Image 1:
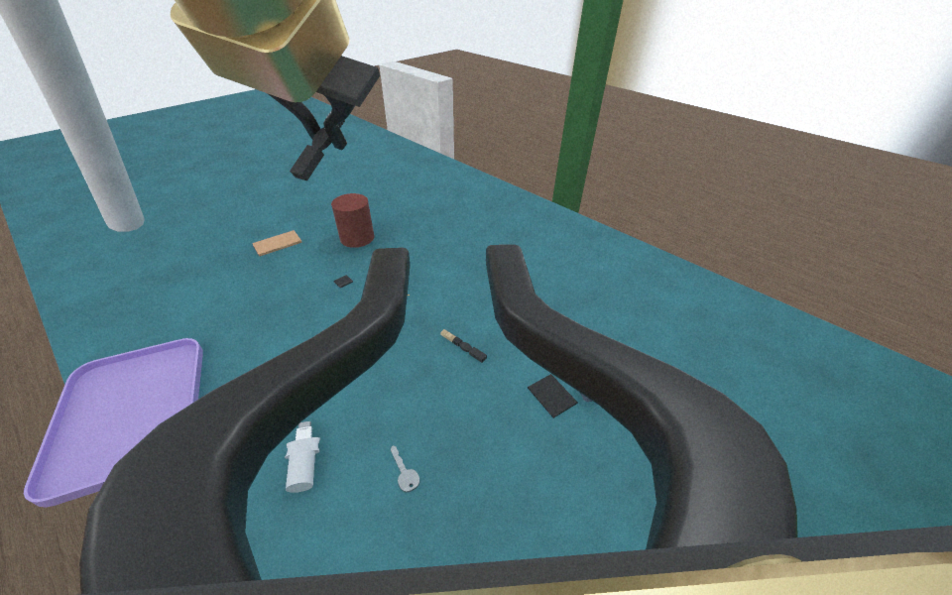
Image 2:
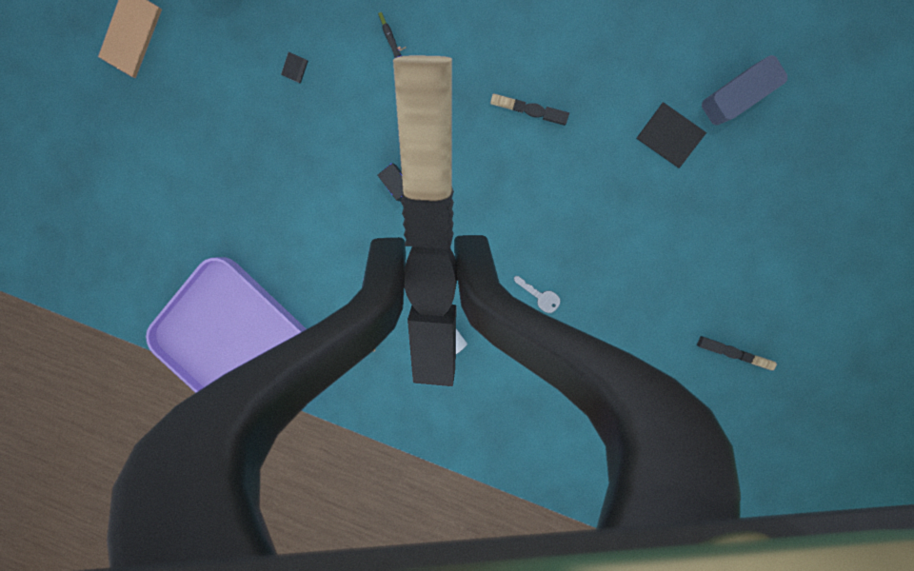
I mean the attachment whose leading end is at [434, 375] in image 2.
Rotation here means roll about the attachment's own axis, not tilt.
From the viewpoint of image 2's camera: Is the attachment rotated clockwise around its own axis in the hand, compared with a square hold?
Yes
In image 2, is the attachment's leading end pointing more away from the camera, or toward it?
Away
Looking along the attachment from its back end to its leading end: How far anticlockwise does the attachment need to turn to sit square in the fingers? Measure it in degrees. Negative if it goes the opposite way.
+10
